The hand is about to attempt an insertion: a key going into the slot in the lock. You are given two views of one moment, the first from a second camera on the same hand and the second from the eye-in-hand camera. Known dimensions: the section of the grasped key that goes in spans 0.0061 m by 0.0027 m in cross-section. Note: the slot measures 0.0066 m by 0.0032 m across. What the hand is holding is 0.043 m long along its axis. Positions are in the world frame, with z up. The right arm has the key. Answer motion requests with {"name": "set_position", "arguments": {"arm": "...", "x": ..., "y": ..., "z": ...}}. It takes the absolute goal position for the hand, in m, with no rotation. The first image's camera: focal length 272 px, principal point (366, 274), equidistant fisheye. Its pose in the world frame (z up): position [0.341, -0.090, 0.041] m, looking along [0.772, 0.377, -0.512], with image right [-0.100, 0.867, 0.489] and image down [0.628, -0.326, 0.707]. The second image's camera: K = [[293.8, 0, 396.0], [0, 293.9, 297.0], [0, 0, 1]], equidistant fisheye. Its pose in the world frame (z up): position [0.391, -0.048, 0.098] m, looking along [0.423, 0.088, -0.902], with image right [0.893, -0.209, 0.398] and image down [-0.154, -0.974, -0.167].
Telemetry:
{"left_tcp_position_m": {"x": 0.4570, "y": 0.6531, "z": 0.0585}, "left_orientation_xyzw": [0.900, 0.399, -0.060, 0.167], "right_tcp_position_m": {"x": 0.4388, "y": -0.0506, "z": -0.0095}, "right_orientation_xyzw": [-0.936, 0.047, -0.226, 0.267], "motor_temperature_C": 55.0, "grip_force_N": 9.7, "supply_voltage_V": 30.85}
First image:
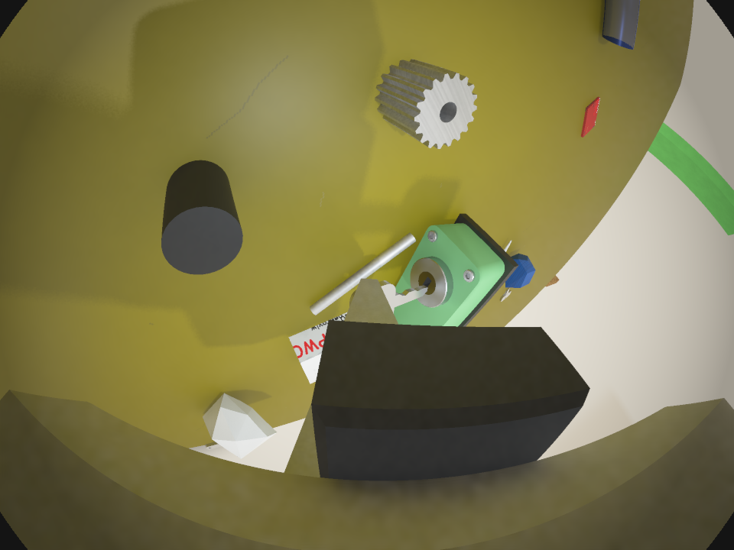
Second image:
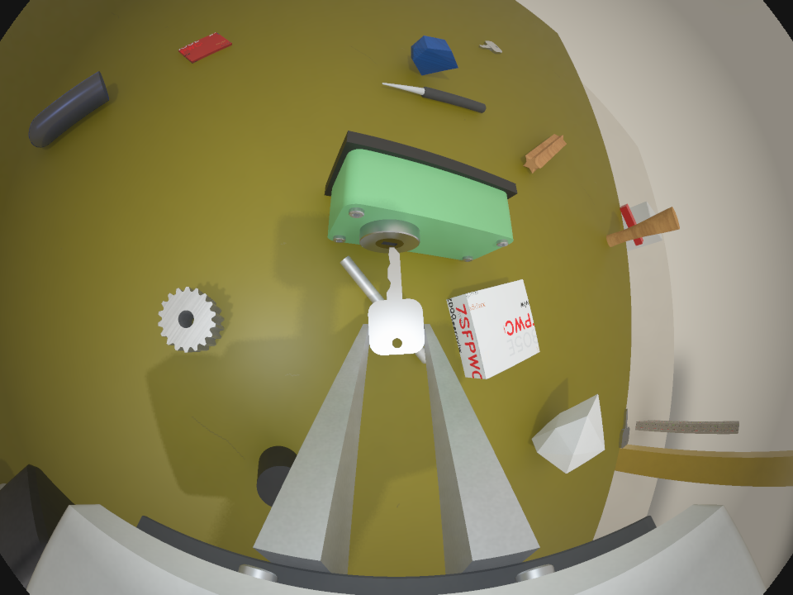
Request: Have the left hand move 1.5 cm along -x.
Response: {"name": "set_position", "arguments": {"arm": "left", "x": 0.4420, "y": 0.6531, "z": 0.0585}}

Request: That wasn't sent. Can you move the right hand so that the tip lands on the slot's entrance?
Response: {"name": "set_position", "arguments": {"arm": "right", "x": 0.4395, "y": -0.0476, "z": -0.0120}}
